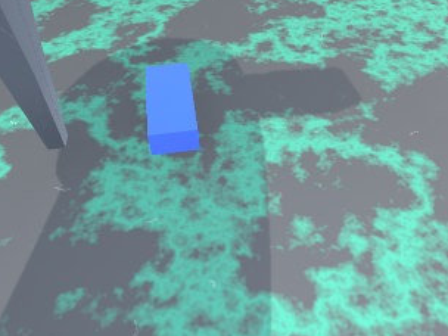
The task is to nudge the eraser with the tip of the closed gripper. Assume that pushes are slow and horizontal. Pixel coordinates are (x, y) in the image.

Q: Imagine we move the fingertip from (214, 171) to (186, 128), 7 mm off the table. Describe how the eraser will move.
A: It slides along with almost no turn.
